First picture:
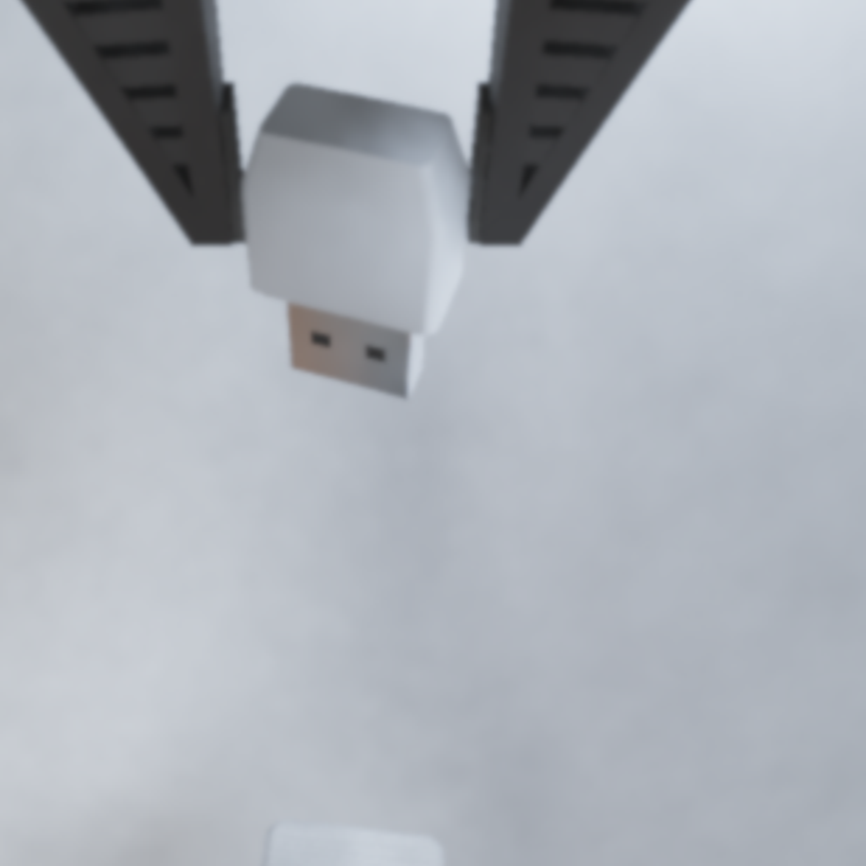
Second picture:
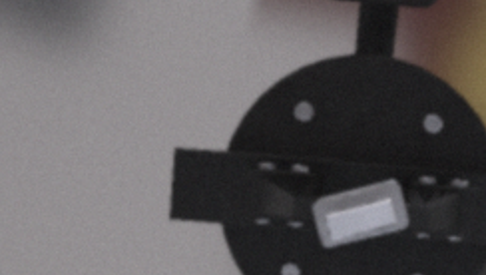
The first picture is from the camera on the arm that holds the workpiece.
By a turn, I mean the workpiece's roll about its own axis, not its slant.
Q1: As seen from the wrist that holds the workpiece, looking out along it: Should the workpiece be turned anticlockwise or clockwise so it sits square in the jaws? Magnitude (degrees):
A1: anticlockwise, 19°
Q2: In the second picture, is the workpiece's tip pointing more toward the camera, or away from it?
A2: toward
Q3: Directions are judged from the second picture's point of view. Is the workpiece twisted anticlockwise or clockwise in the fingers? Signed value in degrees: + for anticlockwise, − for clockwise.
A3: 19
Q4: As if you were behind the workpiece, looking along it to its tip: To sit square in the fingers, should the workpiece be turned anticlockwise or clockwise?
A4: anticlockwise
